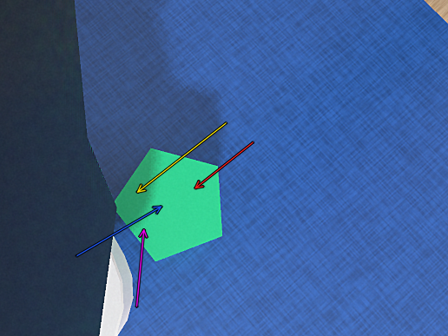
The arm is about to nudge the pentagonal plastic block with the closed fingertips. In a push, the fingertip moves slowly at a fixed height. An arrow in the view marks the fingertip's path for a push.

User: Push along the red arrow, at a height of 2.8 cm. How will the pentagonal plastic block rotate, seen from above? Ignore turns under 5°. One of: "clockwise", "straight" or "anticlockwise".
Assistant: straight
